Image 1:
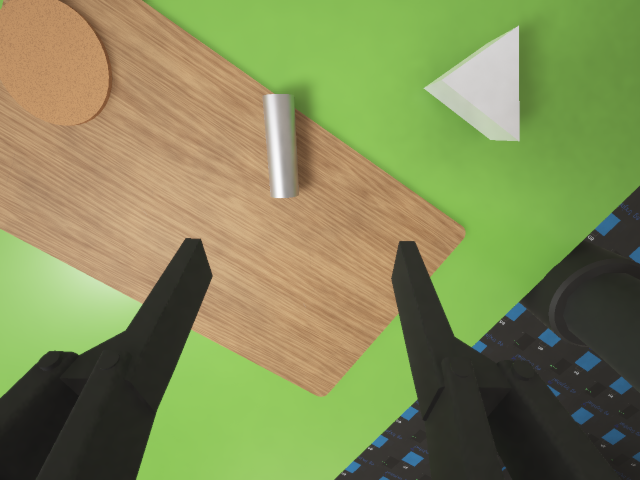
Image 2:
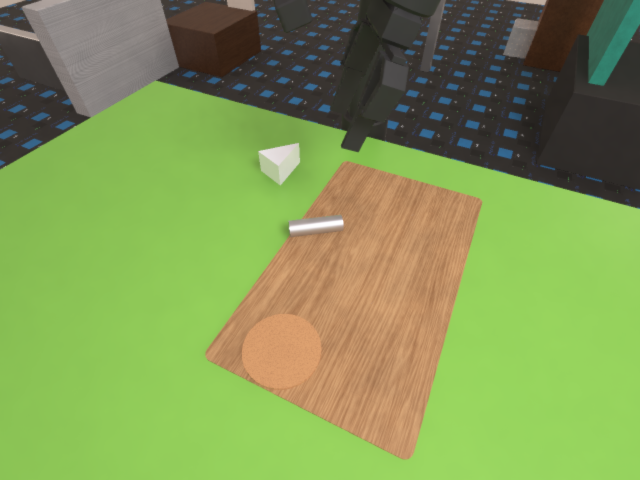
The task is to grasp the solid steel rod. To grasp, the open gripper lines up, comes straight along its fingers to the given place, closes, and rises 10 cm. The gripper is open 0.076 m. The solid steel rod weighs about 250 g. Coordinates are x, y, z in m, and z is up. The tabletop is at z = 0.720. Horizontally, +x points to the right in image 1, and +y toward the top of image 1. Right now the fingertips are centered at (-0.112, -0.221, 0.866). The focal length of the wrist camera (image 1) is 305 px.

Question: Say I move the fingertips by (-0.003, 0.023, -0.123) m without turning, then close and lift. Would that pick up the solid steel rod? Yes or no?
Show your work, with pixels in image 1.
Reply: Open fingertips: (259, 167) and (359, 168)
Their height above the table: 0.023 m
Way in: clear.
The fingers overlap it by 0.004 m from their tips.
They only catch its edge, so the first finger pushes it aside.
Answer: No

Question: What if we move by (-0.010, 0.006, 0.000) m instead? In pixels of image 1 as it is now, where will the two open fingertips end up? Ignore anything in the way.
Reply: (179, 244) and (369, 247)

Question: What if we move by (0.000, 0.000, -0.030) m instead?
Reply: (229, 235) and (382, 237)

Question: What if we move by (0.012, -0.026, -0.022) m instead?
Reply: (253, 289) and (404, 292)

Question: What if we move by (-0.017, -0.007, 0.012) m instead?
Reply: (152, 287) and (353, 290)

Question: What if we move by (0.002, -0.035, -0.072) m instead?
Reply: (256, 265) and (370, 266)

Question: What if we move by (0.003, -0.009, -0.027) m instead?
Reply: (235, 254) and (388, 256)

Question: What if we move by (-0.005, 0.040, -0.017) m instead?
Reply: (198, 154) and (381, 156)

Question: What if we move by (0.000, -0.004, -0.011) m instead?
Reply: (217, 257) and (389, 259)
